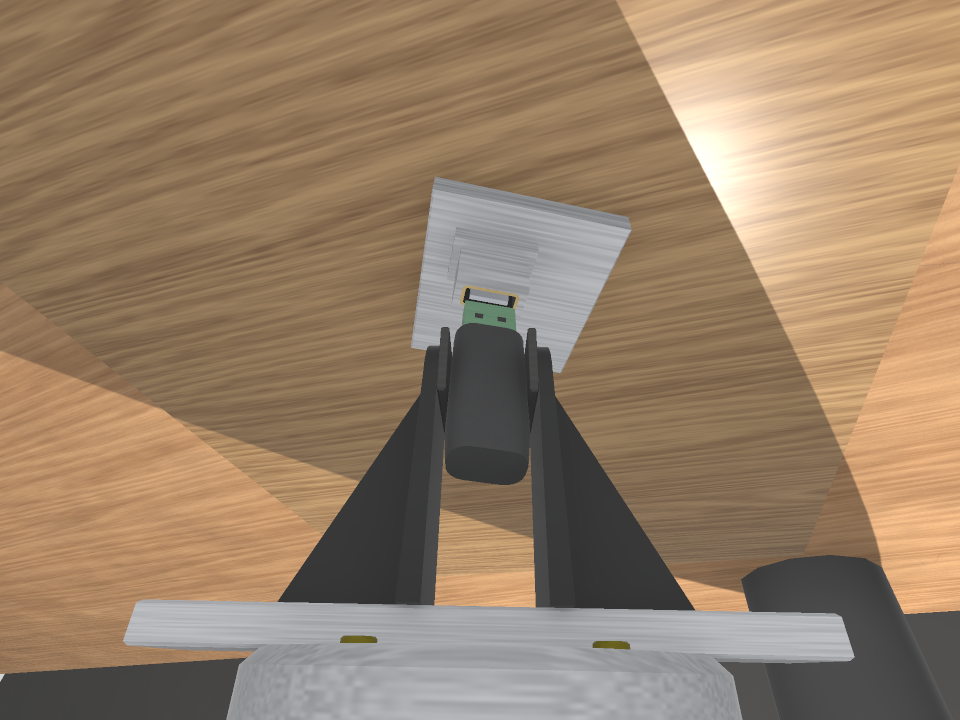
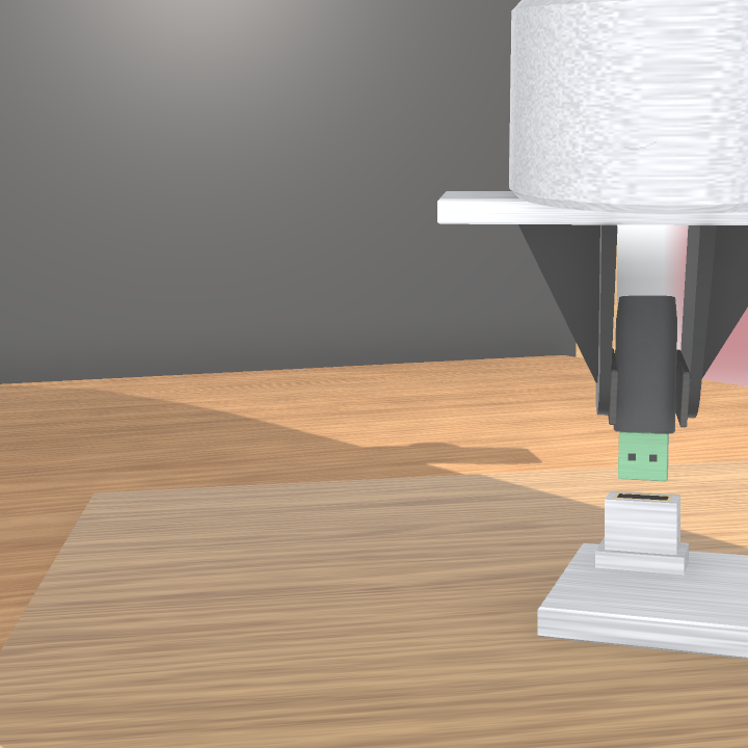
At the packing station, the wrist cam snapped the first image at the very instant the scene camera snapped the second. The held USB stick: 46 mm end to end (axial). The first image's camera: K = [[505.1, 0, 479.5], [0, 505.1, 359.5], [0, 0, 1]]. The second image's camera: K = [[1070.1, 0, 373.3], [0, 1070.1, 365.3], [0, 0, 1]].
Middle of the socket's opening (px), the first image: (489, 299)
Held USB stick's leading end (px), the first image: (488, 311)
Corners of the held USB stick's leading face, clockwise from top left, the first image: (465, 299), (515, 308), (511, 323), (462, 315)
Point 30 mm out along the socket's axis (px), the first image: (483, 396)
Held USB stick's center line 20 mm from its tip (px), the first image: (488, 365)
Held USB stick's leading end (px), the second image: (642, 479)
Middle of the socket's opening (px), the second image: (642, 497)
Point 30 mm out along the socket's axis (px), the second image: (643, 379)
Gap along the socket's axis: 4.4 mm
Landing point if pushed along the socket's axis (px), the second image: (642, 496)
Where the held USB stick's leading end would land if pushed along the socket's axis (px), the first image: (489, 299)
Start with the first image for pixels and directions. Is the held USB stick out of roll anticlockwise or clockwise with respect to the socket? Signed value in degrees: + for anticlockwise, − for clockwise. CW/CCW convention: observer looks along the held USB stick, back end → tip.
1
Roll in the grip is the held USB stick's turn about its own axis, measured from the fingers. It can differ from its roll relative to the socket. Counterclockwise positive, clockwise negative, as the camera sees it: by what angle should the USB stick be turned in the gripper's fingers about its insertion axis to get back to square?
11°
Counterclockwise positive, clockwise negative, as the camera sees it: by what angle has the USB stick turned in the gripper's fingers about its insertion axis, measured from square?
-11°
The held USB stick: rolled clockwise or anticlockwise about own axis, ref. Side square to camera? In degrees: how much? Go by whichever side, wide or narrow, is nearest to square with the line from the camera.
Clockwise, 11°
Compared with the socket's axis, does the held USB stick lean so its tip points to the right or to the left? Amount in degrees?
Left, 2°
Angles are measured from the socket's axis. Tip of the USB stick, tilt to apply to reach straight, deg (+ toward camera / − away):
9°
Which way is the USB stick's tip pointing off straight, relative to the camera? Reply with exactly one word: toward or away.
away
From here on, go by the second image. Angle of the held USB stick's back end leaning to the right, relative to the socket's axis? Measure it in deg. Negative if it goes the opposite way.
1
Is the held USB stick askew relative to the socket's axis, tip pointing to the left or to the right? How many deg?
Left, 1°
